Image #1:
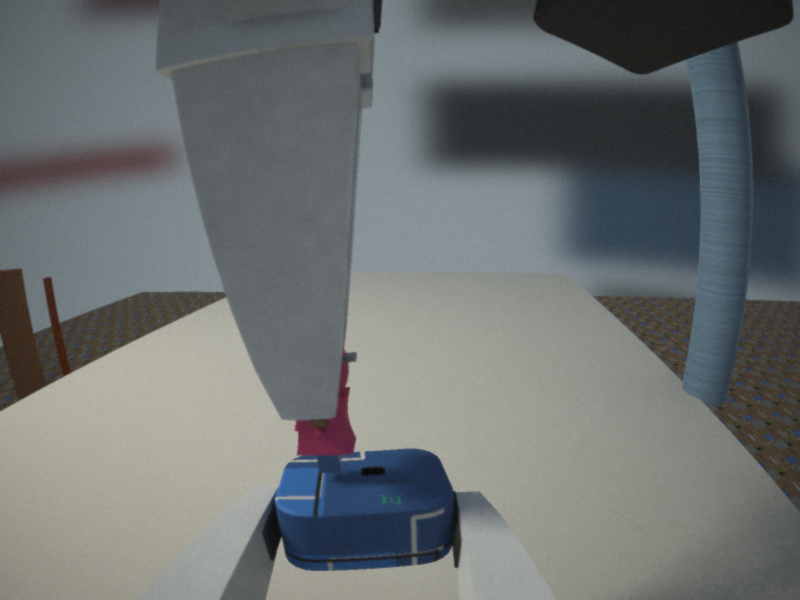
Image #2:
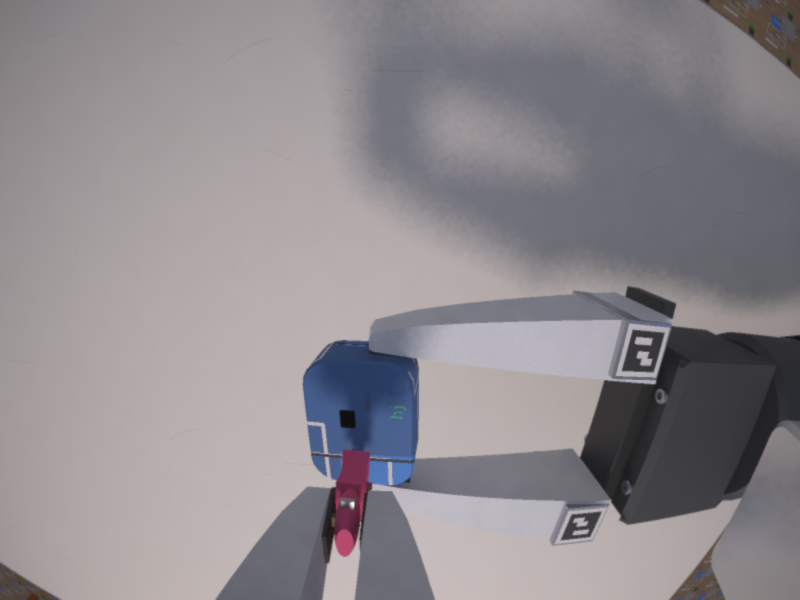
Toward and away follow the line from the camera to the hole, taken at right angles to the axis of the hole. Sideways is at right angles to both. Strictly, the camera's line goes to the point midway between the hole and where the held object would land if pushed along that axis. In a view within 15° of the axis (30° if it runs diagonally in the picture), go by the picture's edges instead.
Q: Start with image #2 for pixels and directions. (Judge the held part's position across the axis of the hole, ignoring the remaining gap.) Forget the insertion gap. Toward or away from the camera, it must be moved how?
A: Toward the camera
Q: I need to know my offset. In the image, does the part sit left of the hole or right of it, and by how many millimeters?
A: Right of it, 6.4 mm
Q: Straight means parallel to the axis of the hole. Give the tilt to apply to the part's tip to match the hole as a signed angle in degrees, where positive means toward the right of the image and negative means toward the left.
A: +7°
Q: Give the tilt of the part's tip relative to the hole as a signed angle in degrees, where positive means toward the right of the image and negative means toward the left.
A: -7°
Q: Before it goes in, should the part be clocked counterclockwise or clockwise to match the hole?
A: counterclockwise
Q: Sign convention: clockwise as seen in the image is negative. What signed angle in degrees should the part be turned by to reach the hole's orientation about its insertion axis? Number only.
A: 6
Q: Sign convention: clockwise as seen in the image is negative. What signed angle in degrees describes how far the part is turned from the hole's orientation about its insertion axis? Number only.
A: -6
